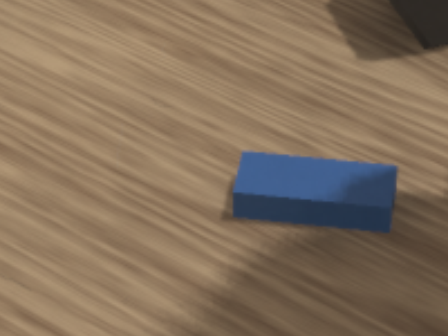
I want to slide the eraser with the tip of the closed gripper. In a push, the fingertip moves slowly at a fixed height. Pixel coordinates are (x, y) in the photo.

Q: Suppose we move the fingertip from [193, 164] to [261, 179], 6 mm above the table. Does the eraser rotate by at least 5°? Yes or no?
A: No
